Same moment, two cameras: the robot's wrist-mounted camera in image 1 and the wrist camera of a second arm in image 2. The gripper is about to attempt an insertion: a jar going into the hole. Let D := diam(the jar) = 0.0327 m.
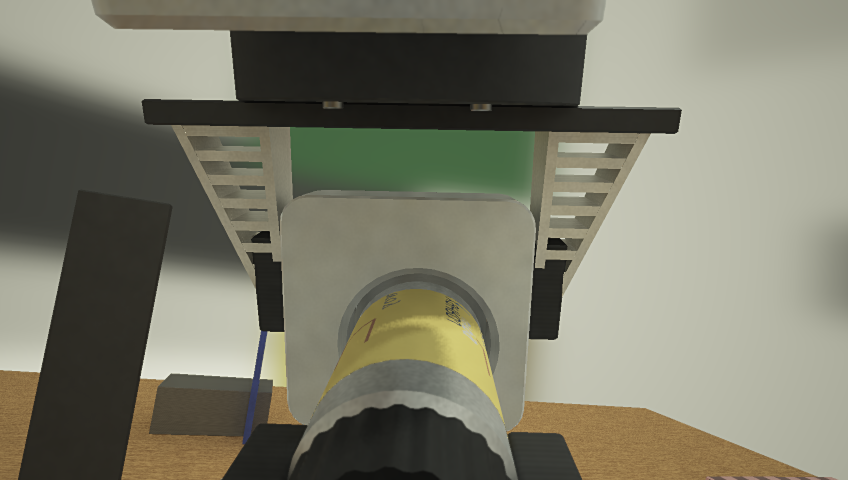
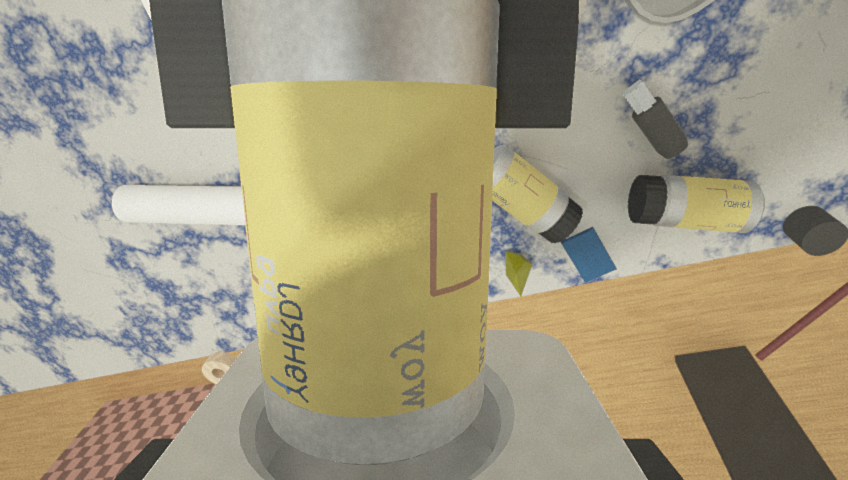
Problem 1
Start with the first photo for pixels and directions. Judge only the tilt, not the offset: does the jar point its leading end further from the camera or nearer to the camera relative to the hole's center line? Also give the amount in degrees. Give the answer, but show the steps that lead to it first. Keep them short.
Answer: Leading end at (418, 340)
30 mm back along its center line: (412, 402)
If it were straight, that would be at (412, 402)
The difference has a component of 0.4 px nearer to the camera
At about 4.7 px/mm, that's 0.4 / 4.7 = 0.1 mm
Its back end leans asin(0.1 / 30) = 0° that way
Answer: 0°
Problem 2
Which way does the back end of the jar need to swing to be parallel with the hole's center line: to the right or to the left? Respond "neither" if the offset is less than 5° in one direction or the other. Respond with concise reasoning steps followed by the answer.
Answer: Leading end at (418, 340)
30 mm back along its center line: (412, 402)
If it were straight, that would be at (412, 402)
The difference has a component of 0.1 px to the left
At about 5.15 px/mm, that's 0.1 / 5.15 = 0.0 mm
Its back end leans asin(0.0 / 30) = 0° that way
Answer: neither
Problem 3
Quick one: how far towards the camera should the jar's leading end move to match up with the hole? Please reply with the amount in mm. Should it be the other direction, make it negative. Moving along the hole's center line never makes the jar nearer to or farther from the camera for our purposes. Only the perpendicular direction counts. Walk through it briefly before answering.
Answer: The first photo: leading end at (418, 340), hole at (418, 346)
The second photo: leading end at (377, 396), hole at (380, 399)
Let g be the gap along the axis, d the offset away from the first photo's camera, and s the offset to the right in the first photo
s ≈ -0.1 mm
In the first photo it looks -1.6 mm out along the axis: 0.41 g + 0.91 d = -1.6
In the second photo it looks 0.4 mm out along the axis: 0.82 g + 0.56 d + 0.1 s = 0.4
Solving: g = 2.5 mm, d = -2.9 mm
Answer: -2.9
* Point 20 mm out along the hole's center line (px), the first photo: (414, 384)
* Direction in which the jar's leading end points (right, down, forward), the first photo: [0.03, -0.19, 0.98]
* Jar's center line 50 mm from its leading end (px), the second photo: (366, 51)
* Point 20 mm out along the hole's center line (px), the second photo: (377, 284)
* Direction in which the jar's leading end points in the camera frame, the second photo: [0.00, 0.96, 0.27]
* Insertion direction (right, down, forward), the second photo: [0.00, 0.96, 0.26]
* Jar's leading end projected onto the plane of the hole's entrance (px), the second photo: (377, 410)
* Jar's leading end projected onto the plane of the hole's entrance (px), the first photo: (418, 336)
